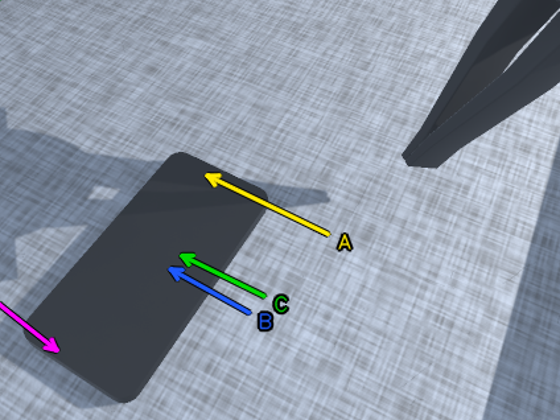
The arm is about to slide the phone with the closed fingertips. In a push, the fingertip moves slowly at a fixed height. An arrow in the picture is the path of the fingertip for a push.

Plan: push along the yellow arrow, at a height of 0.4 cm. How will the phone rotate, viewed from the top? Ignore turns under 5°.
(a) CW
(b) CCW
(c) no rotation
b
